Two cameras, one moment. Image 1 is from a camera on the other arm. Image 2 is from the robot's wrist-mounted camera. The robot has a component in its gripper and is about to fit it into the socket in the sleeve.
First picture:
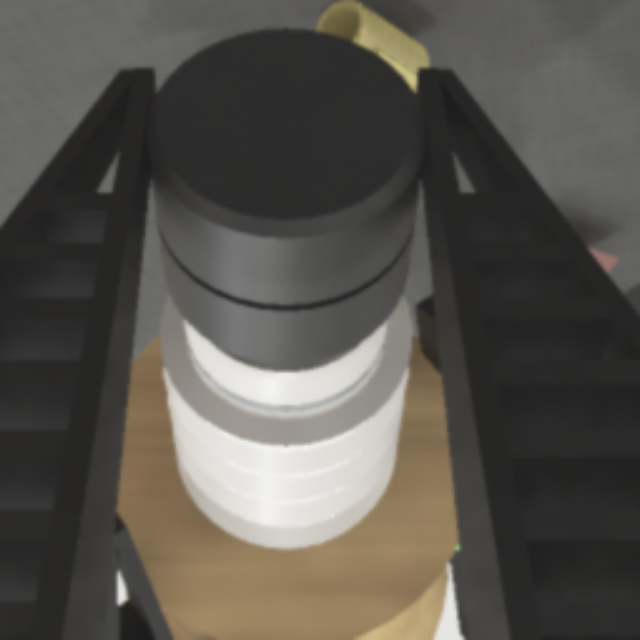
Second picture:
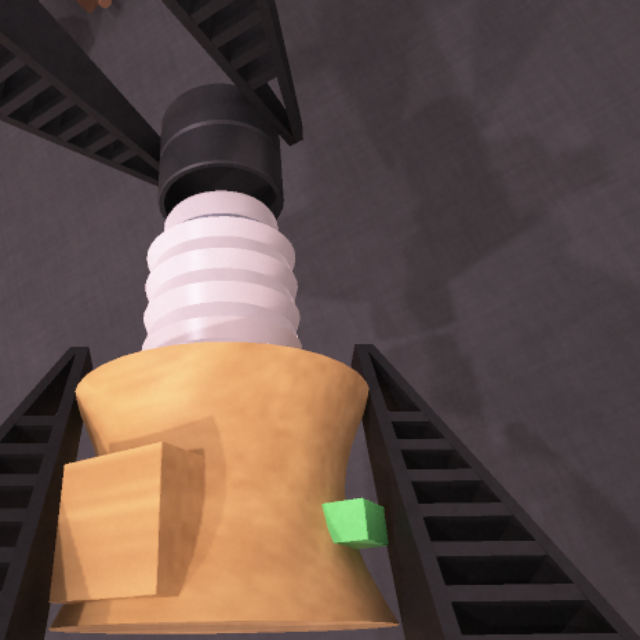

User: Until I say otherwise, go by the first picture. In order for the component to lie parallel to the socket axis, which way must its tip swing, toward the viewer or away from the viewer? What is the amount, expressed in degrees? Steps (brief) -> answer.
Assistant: Tip at (286, 283)
50 mm back along its center line: (286, 472)
If it were straight, that would be at (286, 472)
The difference has a component of 0.0 px toward the viewer
At about 6.49 px/mm, that's 0.0 / 6.49 = 0.0 mm
Its tail end leans asin(0.0 / 50) = 0° that way
Final answer: 0°
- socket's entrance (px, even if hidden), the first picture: (286, 255)
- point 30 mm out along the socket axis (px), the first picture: (286, 386)
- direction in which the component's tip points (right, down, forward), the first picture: [0.00, -0.72, -0.70]
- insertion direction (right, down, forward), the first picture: [0.00, -0.72, -0.70]
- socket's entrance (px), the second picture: (220, 206)
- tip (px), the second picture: (221, 226)
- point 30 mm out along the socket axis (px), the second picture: (221, 324)
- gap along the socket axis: 5.6 mm
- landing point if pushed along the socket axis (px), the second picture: (220, 206)
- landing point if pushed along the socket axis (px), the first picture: (286, 255)
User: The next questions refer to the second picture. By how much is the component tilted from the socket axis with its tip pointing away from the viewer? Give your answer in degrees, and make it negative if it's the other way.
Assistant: 0
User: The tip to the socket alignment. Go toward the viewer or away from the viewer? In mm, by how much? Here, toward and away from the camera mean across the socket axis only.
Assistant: 0.0 mm
